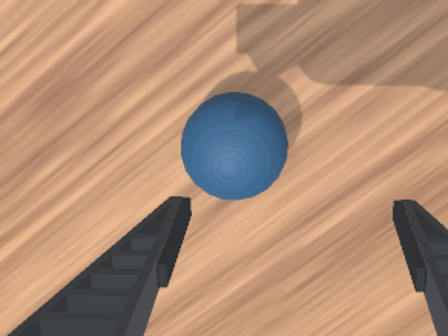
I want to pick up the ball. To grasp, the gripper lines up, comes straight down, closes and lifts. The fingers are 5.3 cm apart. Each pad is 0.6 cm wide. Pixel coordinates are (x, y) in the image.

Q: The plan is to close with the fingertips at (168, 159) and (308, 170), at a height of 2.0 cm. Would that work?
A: Yes
